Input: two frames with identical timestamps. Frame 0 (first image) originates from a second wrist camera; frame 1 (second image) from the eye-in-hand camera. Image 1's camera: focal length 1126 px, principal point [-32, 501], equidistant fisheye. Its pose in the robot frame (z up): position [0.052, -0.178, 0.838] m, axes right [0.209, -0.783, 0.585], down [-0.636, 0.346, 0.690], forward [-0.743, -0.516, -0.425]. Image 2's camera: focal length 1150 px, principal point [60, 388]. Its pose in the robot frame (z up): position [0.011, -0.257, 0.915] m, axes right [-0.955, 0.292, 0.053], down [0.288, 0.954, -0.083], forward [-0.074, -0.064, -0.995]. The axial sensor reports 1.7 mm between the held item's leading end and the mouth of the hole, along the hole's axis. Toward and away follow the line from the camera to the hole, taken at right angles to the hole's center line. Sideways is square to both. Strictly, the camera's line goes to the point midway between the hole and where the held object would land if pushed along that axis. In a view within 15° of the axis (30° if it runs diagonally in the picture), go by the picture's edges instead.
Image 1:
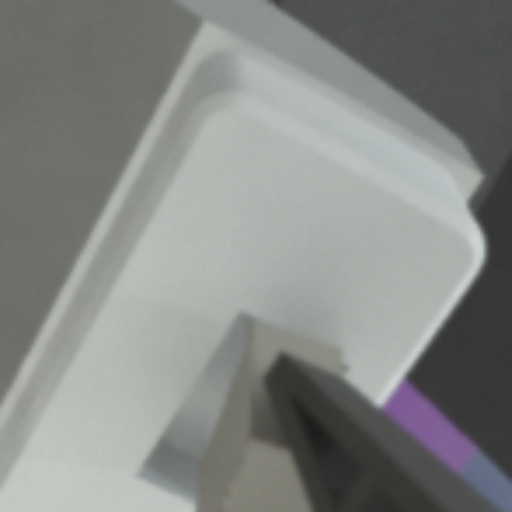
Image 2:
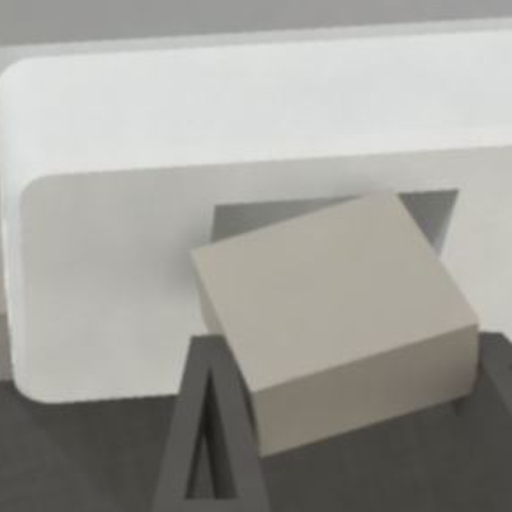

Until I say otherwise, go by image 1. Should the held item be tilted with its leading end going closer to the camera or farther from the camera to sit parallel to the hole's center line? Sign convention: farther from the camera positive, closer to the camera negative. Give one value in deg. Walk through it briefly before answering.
Leading end at [268, 409]
10 mm back along its center line: [266, 465]
If it were straight, that would be at [270, 459]
The difference has a component of 6.9 px farther from the camera
At about 7.9 px/mm, that's 6.9 / 7.9 = 0.9 mm
Its rear end leans asin(0.9 / 10) = 5° that way, so its leading end points closer to the camera
Answer: 5

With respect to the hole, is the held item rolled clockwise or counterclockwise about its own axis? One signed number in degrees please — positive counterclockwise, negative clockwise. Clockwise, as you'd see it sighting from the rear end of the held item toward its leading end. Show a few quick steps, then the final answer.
Across its leading end, its midline runs from [225, 397] to [309, 420]
Matched to the hole, that would run from [229, 390] to [305, 427]
So it's rolled about 13° counterclockwise
Answer: 13

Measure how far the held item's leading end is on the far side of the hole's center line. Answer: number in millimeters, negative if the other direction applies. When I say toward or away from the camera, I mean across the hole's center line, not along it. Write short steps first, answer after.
Image 1: leading end at [268, 409], hole at [239, 423]
Image 2: leading end at [293, 254], hole at [327, 251]
Let g be the gap along the axis, d the offset away from image 1's camera, and s the offset to the right in image 1
s ≈ 3.4 mm
In image 1 it looks -1.6 mm out along the axis: 0.53 g + 0.85 d - 0.02 s = -1.6
In image 2 it looks -1.0 mm out along the axis: 0.69 g - 0.09 d - 0.72 s = -1.0
Solving: g = 1.7 mm, d = -2.9 mm
Answer: -2.9

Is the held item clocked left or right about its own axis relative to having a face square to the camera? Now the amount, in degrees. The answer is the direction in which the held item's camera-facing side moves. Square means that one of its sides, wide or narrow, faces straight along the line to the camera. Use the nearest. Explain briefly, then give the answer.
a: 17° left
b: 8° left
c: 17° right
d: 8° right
Across its leading end, its midline runs from [225, 397] to [309, 420]
Square to the camera, that would run from [223, 407] to [312, 410]
So it's rolled about 17° right
Answer: c

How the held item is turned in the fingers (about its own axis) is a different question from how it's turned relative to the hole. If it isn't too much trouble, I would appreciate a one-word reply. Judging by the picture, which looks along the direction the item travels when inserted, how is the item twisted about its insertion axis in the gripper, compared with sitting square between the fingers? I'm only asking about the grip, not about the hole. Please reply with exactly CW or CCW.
CCW
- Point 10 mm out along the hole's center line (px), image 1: [239, 473]
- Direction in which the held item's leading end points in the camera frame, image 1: [0.22, -0.66, 0.72]
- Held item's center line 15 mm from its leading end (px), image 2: [345, 352]
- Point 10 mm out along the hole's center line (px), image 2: [352, 314]
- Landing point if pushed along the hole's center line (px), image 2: [289, 244]
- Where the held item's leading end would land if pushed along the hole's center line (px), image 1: [267, 401]
